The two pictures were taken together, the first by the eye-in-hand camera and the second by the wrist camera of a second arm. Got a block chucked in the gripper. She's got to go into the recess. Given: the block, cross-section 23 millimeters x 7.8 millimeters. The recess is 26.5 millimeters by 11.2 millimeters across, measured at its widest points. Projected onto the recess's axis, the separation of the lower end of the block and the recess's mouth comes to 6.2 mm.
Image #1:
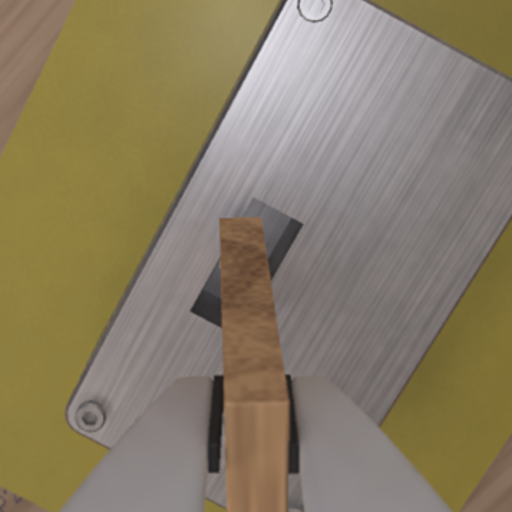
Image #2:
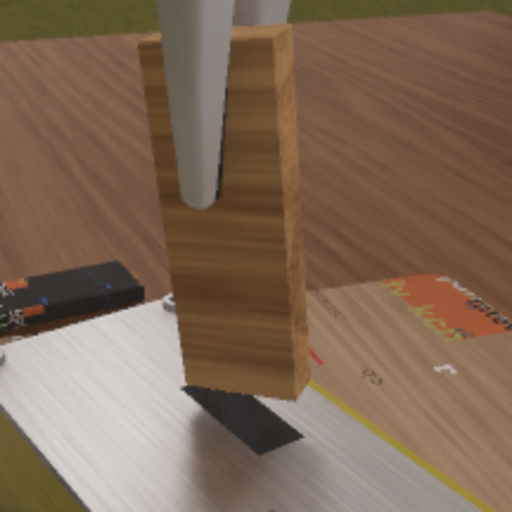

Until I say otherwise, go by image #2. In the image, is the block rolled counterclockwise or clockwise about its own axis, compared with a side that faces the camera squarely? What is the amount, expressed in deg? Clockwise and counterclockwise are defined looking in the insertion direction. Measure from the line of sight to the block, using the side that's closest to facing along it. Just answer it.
Clockwise, 26°
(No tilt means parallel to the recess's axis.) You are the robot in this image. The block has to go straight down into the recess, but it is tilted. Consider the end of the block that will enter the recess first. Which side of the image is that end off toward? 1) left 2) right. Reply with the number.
2
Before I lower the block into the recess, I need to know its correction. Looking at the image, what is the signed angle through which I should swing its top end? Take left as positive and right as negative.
-9°
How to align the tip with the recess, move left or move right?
Left
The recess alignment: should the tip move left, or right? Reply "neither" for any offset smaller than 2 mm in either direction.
neither
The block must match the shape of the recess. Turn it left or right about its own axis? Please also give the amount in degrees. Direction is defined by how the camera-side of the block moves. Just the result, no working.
Left, 29°
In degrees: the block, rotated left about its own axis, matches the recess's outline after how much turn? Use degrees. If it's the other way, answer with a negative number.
+29
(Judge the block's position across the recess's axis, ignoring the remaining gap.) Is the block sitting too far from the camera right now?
Yes
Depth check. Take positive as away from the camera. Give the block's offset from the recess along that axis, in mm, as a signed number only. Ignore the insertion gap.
+0.6
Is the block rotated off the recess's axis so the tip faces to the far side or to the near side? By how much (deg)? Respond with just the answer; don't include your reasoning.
Near side, 1°
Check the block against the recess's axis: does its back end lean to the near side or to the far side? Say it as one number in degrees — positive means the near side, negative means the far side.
-1
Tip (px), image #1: [241, 273]
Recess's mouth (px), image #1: [245, 268]
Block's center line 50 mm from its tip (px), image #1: [252, 419]
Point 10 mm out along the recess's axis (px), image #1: [245, 282]
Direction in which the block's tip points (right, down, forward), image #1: [0.02, -0.37, 0.93]
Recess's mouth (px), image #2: [240, 411]
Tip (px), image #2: [247, 383]
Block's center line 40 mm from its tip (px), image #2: [227, 184]
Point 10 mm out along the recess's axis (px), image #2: [243, 368]
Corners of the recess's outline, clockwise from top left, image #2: [179, 387], [223, 372], [305, 436], [258, 456]
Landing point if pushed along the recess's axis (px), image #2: [245, 410]
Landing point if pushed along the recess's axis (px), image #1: [241, 265]
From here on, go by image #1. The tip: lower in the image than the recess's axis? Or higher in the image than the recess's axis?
Higher
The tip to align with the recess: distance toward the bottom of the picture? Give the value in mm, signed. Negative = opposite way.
+0.7
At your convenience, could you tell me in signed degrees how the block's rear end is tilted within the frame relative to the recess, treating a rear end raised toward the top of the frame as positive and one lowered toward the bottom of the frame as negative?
-9°
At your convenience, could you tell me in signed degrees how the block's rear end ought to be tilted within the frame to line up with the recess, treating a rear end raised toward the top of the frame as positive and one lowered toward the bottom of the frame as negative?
+9°
